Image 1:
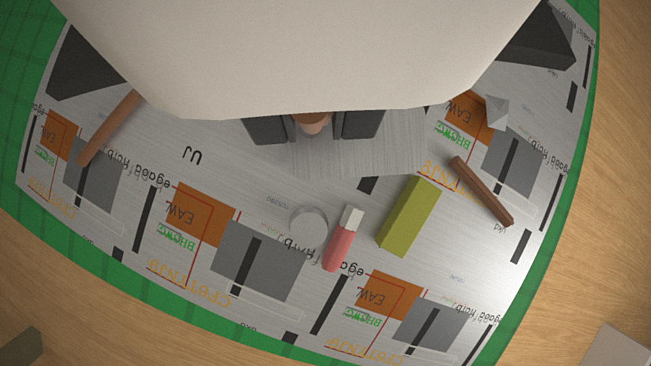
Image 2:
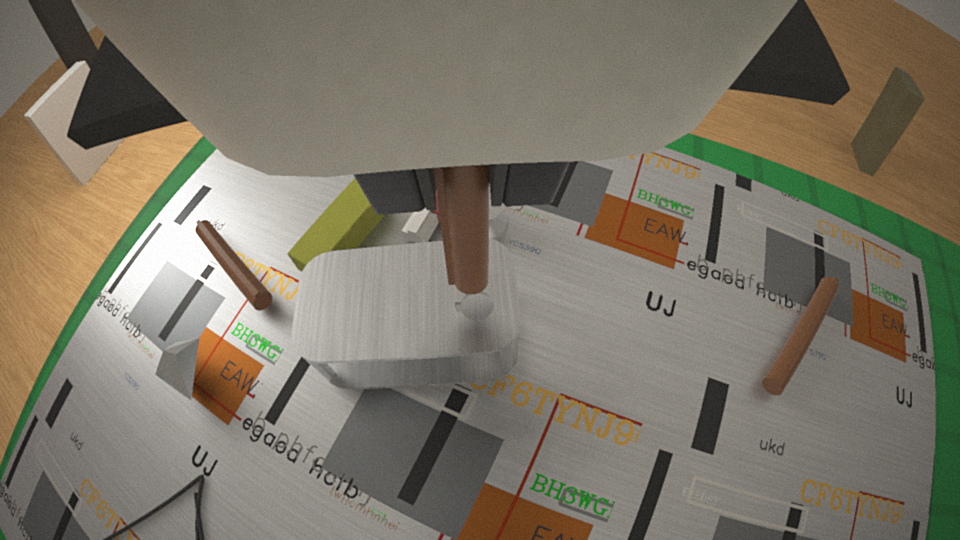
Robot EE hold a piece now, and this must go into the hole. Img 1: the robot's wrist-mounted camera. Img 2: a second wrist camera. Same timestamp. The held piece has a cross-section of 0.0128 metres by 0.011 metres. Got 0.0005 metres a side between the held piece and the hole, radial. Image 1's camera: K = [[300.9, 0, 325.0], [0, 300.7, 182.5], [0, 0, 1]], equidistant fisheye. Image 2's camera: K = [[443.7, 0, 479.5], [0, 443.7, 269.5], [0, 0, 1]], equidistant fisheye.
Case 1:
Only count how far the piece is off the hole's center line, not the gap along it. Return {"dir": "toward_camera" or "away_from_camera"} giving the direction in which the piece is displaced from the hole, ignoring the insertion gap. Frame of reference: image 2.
{"dir": "toward_camera"}
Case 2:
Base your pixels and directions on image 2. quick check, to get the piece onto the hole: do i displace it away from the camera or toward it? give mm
away from the camera, 0.7 mm
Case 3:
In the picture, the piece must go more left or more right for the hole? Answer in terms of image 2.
More right
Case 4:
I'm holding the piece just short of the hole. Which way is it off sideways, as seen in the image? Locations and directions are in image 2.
Left.
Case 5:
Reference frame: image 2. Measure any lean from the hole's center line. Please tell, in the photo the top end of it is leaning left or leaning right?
right
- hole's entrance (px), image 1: (309, 128)
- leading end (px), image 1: (311, 123)
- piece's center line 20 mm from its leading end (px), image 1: (311, 120)
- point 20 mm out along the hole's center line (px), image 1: (310, 124)
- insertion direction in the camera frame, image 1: [-0.07, -0.10, 0.99]
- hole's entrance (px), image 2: (476, 305)
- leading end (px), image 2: (471, 279)
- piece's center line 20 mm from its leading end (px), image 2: (469, 241)
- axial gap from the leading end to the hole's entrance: 18.8 mm
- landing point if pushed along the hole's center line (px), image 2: (474, 307)
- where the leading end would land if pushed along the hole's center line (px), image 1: (310, 126)
